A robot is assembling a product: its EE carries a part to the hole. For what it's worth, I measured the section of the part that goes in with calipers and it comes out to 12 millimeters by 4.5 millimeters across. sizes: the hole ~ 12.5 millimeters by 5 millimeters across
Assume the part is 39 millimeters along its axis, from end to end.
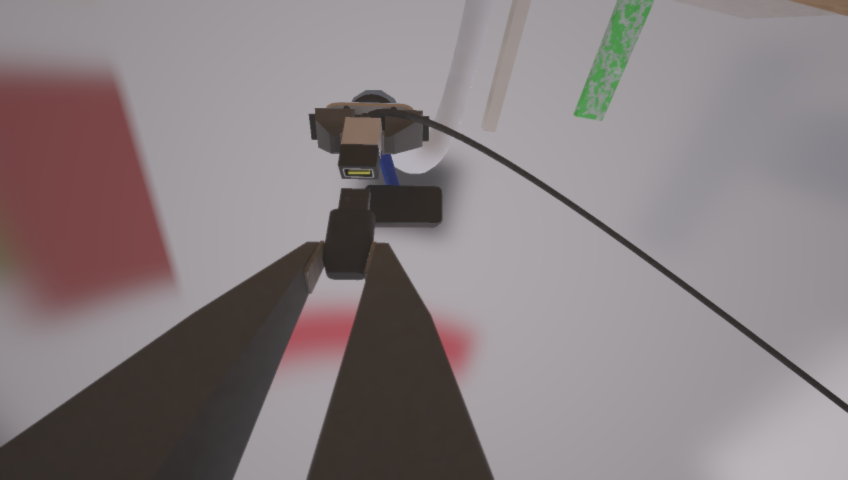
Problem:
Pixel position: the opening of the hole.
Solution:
(358, 173)
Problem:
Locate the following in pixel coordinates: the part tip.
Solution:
(356, 191)
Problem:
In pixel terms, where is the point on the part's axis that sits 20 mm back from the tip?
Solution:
(351, 232)
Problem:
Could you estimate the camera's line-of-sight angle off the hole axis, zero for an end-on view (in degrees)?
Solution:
51
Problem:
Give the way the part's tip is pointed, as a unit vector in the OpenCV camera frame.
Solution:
[0.00, -0.88, 0.48]
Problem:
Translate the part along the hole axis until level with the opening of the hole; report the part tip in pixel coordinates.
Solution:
(359, 167)
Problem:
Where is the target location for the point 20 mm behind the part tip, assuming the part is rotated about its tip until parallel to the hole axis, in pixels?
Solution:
(351, 231)
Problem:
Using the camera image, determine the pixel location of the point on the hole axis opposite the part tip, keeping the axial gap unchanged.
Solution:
(355, 196)
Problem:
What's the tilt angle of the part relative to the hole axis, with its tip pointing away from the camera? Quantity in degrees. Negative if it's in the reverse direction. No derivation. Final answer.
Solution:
0
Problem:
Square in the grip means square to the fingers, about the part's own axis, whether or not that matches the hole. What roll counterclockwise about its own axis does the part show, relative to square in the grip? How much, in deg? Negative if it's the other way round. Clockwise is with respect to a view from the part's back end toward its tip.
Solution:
0
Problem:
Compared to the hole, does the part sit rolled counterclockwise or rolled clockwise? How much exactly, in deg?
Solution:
0°
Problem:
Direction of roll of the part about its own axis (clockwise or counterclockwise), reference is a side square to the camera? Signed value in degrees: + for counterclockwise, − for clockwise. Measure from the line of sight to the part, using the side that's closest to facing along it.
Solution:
13
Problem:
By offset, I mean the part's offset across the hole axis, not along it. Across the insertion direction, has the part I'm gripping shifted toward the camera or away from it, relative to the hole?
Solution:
It has shifted toward the camera.
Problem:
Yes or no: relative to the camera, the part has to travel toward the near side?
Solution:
No
